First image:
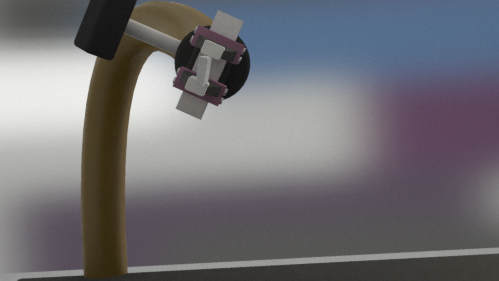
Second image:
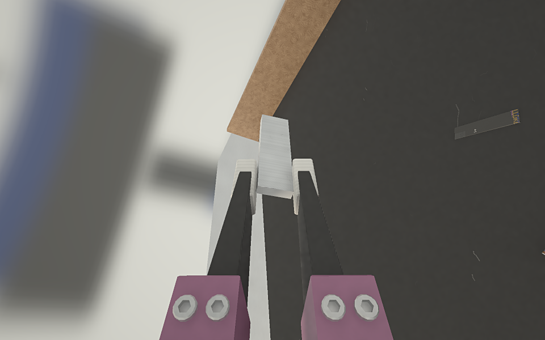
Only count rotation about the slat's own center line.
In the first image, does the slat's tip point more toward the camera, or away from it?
Toward
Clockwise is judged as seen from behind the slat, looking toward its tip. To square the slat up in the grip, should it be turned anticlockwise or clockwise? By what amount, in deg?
Anticlockwise, 15 degrees
